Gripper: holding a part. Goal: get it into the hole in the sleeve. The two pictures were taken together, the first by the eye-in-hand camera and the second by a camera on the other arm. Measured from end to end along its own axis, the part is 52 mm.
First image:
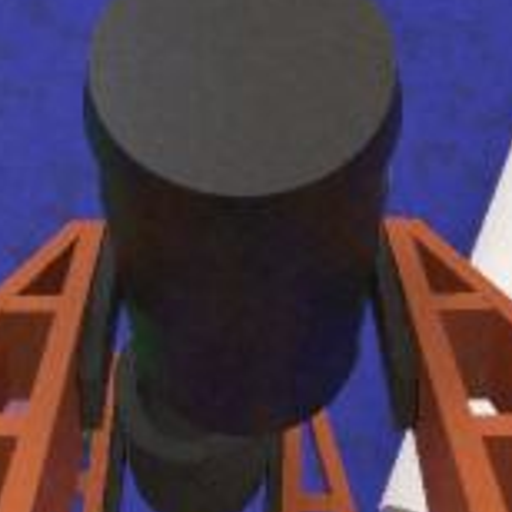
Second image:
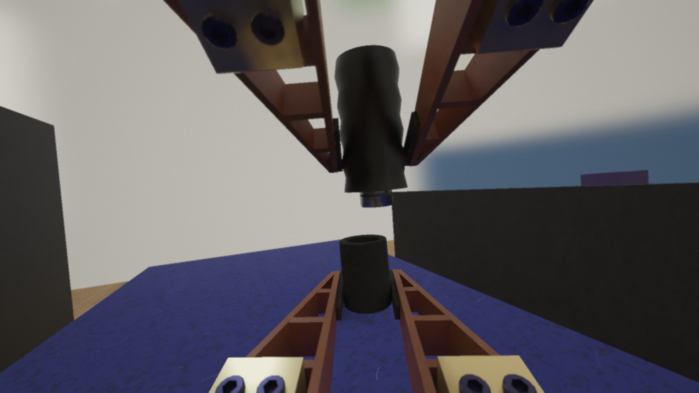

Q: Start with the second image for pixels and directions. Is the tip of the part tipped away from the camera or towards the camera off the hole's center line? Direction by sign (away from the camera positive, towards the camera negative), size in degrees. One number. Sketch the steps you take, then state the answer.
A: If it were straight, the part would be seen about 86° from end-on
It's seen about 84° from end-on
Its rear end leans 86 - 84 = 2° towards the camera, so its tip points away from the camera
So: +2
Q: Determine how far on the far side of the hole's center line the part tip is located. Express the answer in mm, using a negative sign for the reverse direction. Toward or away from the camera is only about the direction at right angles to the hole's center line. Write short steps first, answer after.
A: The second image: tip at (376, 205), hole at (362, 238)
The first image: tip at (246, 337), hole at (190, 381)
Let g be the gap along the axis, d the offset away from the second image's camera, and s the offset to the right in the second image
s ≈ 6.2 mm
In the second image it looks 11.5 mm out along the axis: 0.98 g + 0.19 d - 0.01 s = 11.5
In the first image it looks 3.5 mm out along the axis: 0.36 g + 0.91 d - 0.2 s = 3.5
Solving: g = 11.7 mm, d = 0.6 mm
So: +0.6
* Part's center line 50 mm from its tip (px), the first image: (241, 70)
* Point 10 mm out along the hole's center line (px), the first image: (186, 344)
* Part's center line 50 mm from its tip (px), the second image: (366, 65)
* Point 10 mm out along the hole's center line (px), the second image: (360, 211)
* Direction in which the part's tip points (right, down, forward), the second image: [0.08, 0.99, 0.07]
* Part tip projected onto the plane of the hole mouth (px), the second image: (379, 237)
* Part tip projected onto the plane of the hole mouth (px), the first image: (246, 380)
